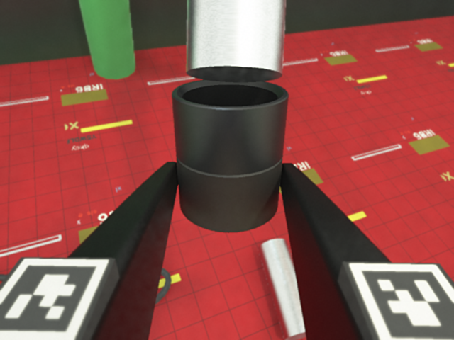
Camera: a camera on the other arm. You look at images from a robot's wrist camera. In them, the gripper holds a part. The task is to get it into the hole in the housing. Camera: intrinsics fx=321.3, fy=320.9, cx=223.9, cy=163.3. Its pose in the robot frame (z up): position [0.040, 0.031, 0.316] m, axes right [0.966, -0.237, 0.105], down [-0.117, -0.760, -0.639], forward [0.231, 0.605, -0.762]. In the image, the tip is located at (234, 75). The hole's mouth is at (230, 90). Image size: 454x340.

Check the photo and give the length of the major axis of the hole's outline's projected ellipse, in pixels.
96 px
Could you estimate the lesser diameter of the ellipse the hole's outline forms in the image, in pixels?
25 px
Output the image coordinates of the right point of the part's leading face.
(281, 76)
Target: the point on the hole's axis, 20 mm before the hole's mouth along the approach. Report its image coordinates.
(230, 27)
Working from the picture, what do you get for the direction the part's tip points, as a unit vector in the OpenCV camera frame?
[-0.03, 0.99, 0.10]
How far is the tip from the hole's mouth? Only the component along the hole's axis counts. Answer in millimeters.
6 mm
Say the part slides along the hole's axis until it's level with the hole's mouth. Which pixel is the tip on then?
(233, 92)
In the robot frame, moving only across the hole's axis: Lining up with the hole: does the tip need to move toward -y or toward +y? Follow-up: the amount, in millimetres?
+y, 3 mm
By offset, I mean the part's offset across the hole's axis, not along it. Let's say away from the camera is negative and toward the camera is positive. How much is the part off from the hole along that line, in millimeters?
+3 mm
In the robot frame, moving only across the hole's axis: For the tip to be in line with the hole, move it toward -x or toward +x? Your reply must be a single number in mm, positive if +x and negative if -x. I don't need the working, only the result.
0
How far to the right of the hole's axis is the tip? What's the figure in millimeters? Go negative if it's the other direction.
1
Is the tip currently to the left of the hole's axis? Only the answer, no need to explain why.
No
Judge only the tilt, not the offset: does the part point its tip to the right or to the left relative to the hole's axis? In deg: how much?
Left, 1°
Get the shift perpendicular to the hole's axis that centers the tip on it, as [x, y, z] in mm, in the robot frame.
[-0.5, 2.7, -1.2]
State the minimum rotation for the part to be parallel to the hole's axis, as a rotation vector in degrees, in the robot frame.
[20, -6, 3]
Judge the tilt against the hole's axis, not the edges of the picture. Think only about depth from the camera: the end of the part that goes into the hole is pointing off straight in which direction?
Toward the camera
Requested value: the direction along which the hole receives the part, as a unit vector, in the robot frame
[0.00, -0.40, -0.92]
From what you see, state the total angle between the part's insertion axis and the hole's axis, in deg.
21°
